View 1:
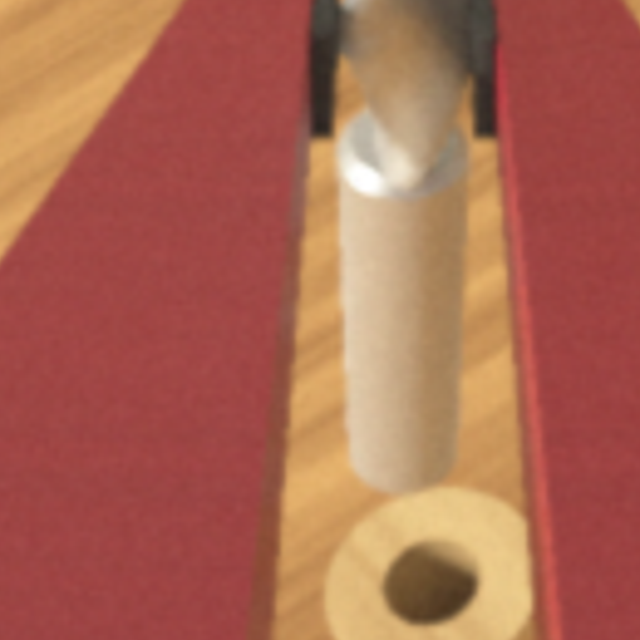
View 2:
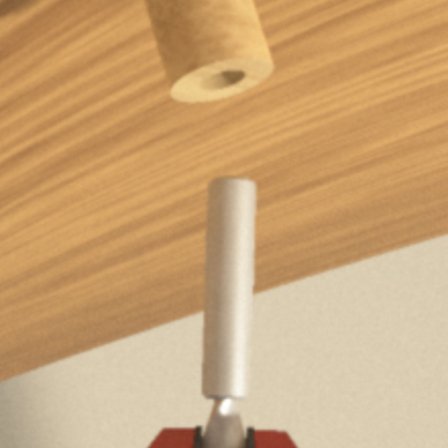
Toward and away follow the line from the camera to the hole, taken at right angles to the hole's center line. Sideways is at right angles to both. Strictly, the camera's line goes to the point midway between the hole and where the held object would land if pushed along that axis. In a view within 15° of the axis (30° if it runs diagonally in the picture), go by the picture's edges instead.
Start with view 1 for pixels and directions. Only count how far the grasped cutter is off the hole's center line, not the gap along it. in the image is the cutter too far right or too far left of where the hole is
too far right
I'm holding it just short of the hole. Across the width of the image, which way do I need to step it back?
To the left.
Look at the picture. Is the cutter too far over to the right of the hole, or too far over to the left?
right
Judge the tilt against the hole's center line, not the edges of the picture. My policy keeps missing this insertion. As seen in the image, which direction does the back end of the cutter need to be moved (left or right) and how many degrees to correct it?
Left, 15 degrees
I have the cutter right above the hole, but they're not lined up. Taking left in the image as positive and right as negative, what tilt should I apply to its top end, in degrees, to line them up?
15°
